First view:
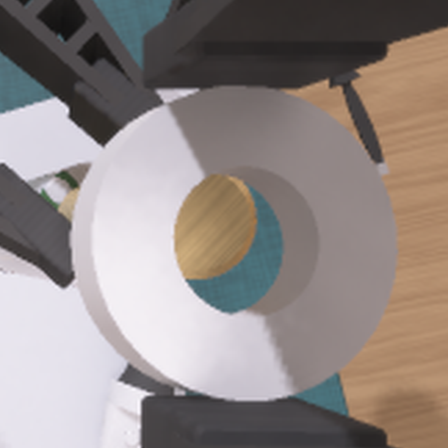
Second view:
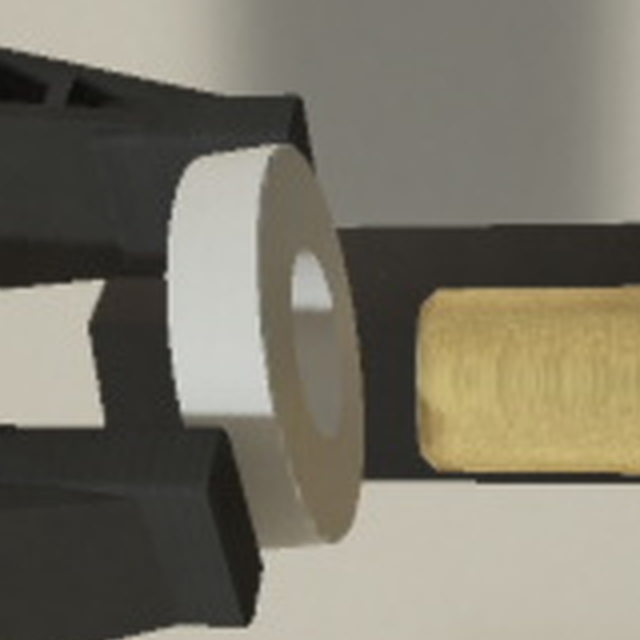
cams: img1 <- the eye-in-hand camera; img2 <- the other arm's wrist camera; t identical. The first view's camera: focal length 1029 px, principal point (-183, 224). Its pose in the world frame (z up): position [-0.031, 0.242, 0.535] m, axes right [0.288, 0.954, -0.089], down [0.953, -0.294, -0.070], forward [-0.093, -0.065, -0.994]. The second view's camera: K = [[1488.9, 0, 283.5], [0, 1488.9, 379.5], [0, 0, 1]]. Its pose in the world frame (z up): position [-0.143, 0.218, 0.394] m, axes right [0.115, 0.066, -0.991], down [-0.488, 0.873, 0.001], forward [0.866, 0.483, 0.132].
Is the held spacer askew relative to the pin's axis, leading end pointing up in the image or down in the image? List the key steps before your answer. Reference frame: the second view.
Leading end at (318, 343)
10 mm back along its center line: (211, 357)
If it were straight, that would be at (209, 343)
The difference has a component of 13.3 px down in the image
At about 11.07 px/mm, that's 13.3 / 11.07 = 1.2 mm
Its tail end leans asin(1.2 / 10) = 7° that way, so its leading end points up in the image
So: up

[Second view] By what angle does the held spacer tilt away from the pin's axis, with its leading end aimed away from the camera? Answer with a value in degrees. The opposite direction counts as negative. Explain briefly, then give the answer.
Leading end at (318, 343)
10 mm back along its center line: (211, 357)
If it were straight, that would be at (209, 343)
The difference has a component of 1.2 px away from the camera
At about 2.86 px/mm, that's 1.2 / 2.86 = 0.4 mm
Its tail end leans asin(0.4 / 10) = 2° that way, so its leading end points towards the camera
So: -2

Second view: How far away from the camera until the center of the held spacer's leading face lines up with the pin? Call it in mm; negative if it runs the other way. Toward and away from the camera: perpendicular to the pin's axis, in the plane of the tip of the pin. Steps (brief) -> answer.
The second view: leading end at (318, 343), pin at (424, 380)
The first view: leading end at (215, 244), pin at (199, 219)
Let g be the gap along the axis, d the offset away from the second view's camera, and s the offset downward in the second view
s ≈ -3.2 mm
In the second view it looks 9.4 mm out along the axis: 0.99 g - 0.12 d = 9.4
In the first view it looks 3.1 mm across the axis (down is positive): 0.74 d - 0.67 s = 3.1
Solving: g = 9.7 mm, d = 1.3 mm
So: -1.3

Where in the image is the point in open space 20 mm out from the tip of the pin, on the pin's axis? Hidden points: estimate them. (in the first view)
(260, 215)

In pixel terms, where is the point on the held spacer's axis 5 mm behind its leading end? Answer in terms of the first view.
(235, 242)

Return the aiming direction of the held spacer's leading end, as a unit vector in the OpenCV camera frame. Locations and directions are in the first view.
[-0.08, 0.07, 0.99]

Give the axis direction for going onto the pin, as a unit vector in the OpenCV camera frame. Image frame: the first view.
[0.03, 0.01, 1.00]

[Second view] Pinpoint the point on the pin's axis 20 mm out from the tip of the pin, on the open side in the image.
(201, 380)

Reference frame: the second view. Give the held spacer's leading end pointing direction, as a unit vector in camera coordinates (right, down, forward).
[0.96, -0.12, -0.25]

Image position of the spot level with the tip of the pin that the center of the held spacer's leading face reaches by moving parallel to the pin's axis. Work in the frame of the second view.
(426, 342)

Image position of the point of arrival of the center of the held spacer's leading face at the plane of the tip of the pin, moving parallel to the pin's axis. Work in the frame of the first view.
(188, 244)

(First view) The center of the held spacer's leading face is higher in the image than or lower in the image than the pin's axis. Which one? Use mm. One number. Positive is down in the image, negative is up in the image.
3.2
